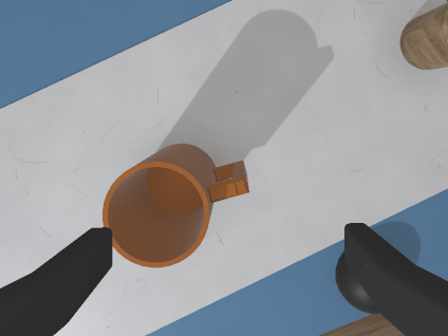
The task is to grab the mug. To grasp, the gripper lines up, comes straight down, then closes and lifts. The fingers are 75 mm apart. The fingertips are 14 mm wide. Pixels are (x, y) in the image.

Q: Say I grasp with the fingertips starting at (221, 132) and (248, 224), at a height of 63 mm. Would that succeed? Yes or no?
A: Yes
